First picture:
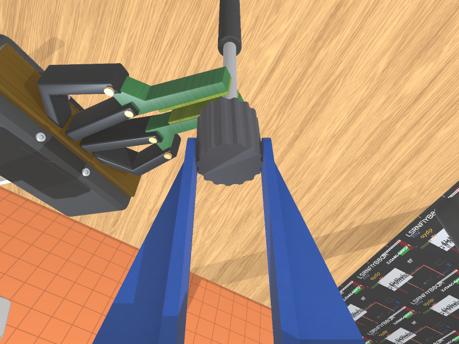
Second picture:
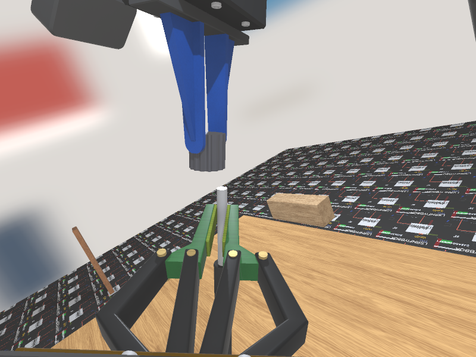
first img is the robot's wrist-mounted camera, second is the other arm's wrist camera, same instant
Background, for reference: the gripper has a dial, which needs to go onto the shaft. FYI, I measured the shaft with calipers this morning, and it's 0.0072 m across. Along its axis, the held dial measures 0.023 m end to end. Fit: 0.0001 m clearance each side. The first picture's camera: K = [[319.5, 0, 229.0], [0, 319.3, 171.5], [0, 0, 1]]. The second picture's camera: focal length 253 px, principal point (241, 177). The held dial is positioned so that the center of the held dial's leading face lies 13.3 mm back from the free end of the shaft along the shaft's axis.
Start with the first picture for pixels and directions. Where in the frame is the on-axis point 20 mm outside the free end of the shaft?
(229, 151)

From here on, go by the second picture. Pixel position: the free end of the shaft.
(222, 188)

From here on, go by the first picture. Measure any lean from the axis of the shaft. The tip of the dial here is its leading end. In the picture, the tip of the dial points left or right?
left

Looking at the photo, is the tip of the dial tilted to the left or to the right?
To the left.

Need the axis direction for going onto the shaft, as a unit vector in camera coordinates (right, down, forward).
[0.00, -0.78, 0.62]

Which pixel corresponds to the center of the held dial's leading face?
(227, 121)

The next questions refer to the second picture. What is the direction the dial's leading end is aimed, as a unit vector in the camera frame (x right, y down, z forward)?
[-0.04, 0.96, 0.26]

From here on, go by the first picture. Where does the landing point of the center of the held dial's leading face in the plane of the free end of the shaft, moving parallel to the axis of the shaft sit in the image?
(227, 99)

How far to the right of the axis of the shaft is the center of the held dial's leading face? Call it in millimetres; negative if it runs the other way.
-0.9

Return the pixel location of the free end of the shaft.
(229, 118)

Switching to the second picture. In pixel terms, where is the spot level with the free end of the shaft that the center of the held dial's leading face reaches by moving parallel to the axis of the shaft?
(207, 186)

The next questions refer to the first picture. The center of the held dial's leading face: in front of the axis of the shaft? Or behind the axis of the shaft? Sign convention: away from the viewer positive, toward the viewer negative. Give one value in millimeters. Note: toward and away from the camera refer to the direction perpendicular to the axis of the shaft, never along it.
-10.7

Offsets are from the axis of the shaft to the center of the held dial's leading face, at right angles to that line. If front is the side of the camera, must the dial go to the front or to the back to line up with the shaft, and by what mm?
To the back, 10.7 mm.

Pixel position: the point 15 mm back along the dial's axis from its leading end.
(229, 149)

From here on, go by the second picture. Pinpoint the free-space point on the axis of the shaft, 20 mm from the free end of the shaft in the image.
(221, 159)

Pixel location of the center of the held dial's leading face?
(207, 167)

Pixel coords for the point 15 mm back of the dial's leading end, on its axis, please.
(207, 145)
